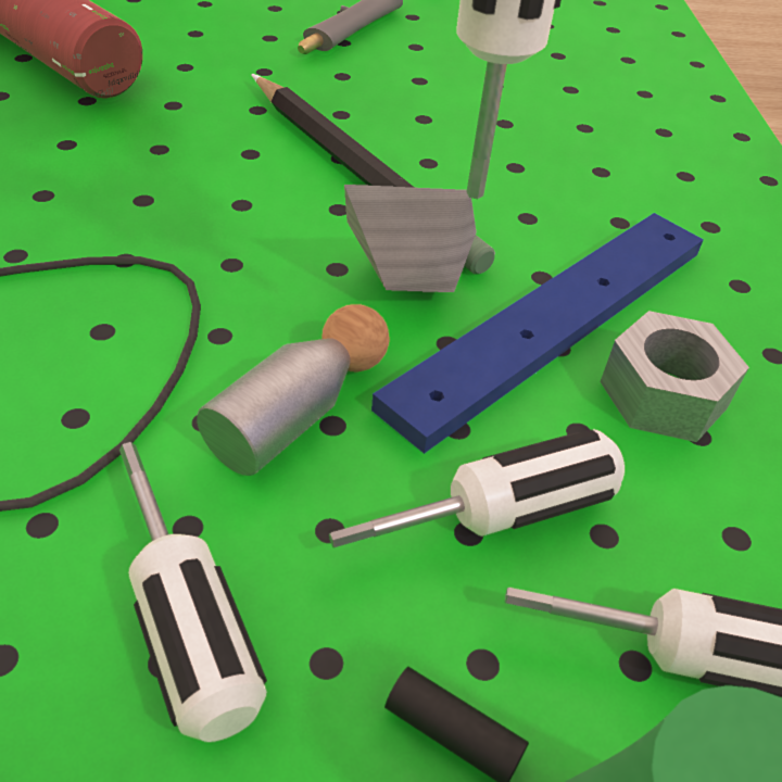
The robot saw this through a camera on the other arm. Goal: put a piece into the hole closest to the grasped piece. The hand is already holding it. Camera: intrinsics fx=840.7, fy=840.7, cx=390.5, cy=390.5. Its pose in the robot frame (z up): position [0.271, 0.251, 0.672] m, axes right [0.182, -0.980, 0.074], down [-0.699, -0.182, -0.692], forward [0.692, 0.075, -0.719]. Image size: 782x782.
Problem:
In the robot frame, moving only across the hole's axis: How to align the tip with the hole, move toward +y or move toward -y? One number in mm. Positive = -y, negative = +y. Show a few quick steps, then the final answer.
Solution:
Move to the right ≈ -1.1 mm, along [0.03, -1.00, 0.00]
Move away from the viewer ≈ -3.5 mm, along [1.00, 0.03, 0.00]
y: -1.1 × -1.0 + -3.5 × 0.03 = 1.0 mm
Answer: -1.0
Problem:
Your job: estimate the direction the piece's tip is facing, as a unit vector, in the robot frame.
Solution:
[0.00, 0.00, -1.00]
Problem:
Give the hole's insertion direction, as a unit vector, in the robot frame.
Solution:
[0.00, 0.00, -1.00]
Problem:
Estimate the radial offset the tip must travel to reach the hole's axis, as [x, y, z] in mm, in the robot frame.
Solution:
[-3.5, 1.0, 0.0]
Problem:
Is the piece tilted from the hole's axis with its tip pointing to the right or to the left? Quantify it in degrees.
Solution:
0 degrees
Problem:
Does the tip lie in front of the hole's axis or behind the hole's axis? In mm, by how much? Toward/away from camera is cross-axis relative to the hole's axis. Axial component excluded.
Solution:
behind, 3.5 mm
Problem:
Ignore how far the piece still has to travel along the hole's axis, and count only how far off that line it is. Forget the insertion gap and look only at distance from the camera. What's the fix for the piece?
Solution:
Move it toward the camera.
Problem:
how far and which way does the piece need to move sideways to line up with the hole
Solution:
1.1 mm left
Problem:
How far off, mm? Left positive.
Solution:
-1.1 mm
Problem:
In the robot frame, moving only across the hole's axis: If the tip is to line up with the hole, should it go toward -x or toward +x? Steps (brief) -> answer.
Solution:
Move to the right ≈ -1.1 mm, along [0.03, -1.00, 0.00]
Move away from the viewer ≈ -3.5 mm, along [1.00, 0.03, 0.00]
x: -1.1 × 0.03 + -3.5 × 1.0 = -3.5 mm
Answer: -x
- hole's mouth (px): (436, 395)
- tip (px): (474, 194)
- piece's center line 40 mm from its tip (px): (505, 12)
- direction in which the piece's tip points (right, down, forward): [-0.07, 0.69, 0.72]
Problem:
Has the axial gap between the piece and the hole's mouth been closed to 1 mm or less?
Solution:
no
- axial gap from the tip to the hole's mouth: 61.8 mm
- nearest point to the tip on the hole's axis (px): (468, 202)
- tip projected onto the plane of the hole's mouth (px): (442, 387)
